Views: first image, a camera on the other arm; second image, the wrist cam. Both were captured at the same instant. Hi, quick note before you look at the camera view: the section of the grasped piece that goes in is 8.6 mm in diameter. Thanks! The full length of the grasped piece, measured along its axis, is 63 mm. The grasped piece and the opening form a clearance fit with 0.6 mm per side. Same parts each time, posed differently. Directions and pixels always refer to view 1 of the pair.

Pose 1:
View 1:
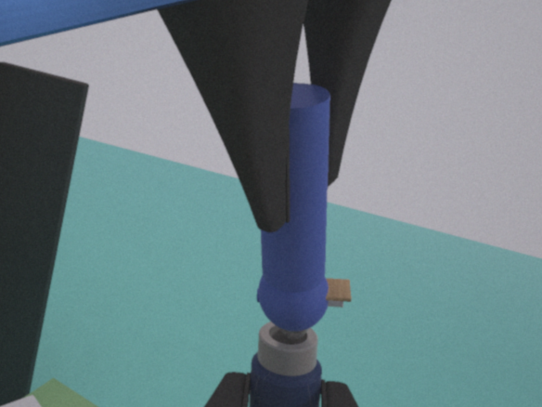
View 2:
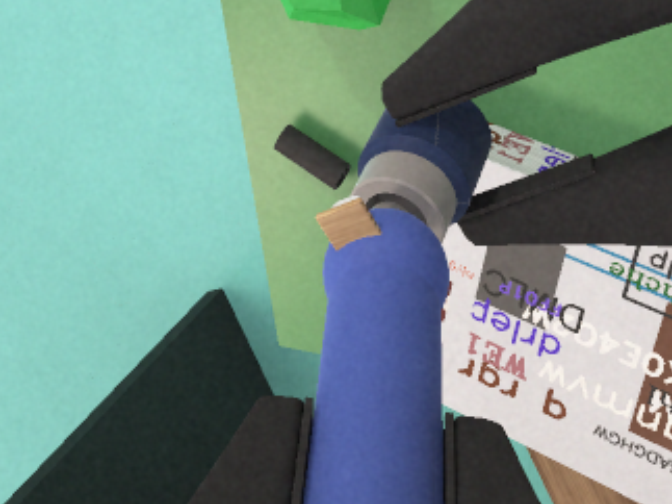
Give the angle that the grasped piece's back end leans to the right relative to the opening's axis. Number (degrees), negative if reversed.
-3
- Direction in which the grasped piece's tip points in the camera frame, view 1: [0.05, 0.91, 0.40]

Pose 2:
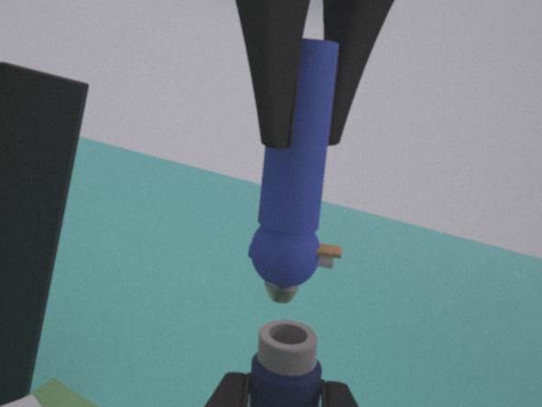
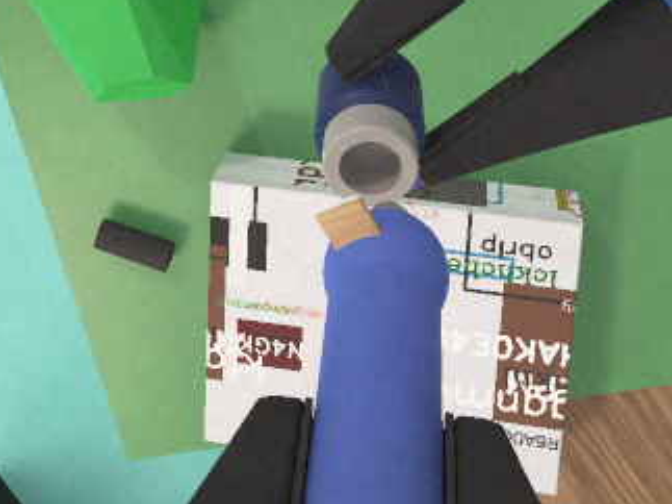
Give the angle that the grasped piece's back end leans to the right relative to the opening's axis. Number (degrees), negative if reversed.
2
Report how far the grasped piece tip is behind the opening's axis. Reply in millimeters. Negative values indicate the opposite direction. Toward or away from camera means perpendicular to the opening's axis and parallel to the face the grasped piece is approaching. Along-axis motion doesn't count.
-1.5
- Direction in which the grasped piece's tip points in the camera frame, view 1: [-0.09, 0.99, 0.09]

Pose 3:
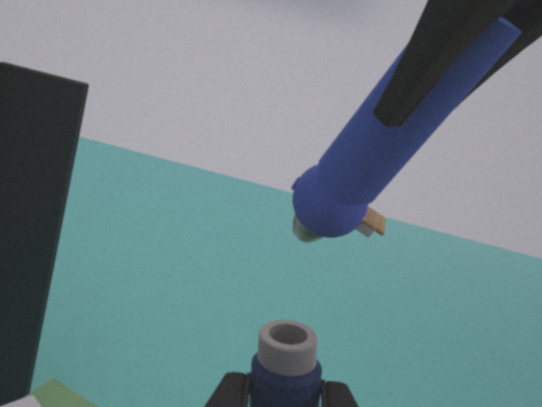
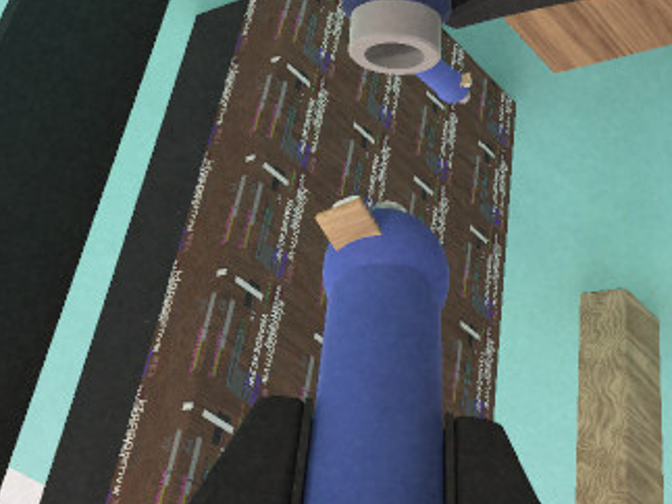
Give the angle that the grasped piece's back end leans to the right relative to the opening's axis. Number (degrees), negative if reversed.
29
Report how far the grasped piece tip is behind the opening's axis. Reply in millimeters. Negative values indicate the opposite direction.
-1.4
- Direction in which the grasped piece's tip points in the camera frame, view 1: [-0.46, 0.75, 0.48]
